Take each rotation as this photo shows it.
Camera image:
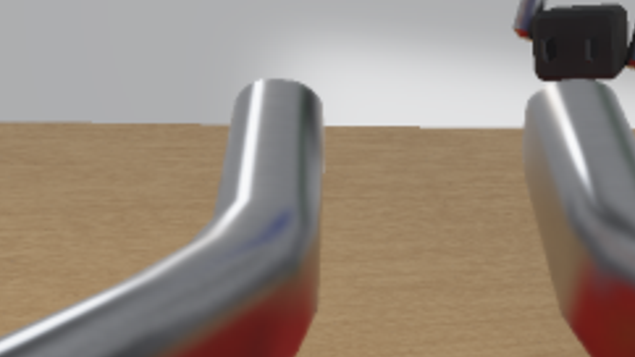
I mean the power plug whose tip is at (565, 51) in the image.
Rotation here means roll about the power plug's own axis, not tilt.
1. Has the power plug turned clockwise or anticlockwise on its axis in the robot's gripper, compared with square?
Anticlockwise
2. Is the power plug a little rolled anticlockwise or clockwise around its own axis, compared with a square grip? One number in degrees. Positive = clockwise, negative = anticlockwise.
-17
